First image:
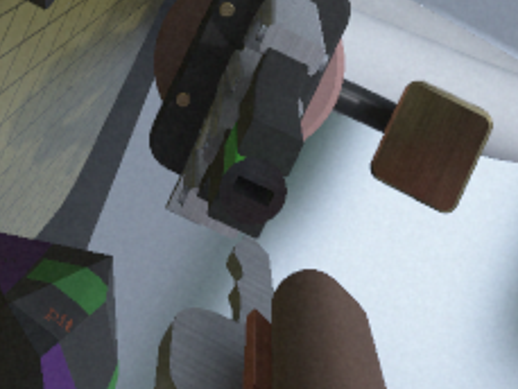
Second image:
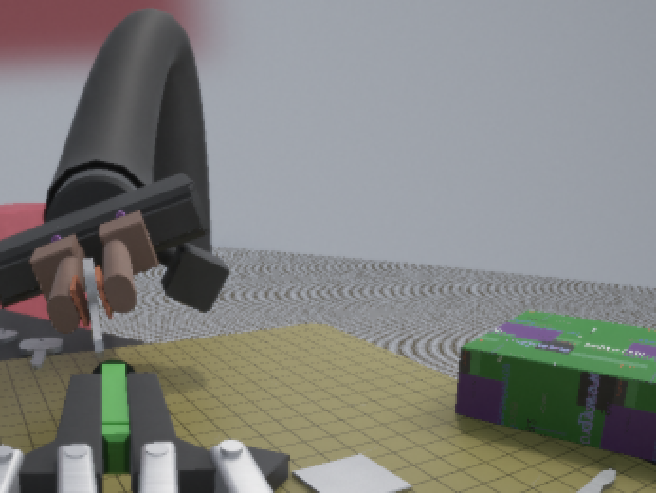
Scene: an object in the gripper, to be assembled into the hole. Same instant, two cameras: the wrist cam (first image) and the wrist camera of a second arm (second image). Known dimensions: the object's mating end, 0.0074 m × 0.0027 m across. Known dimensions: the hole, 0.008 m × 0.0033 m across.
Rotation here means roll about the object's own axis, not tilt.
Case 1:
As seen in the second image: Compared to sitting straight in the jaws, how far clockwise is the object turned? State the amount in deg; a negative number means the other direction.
14
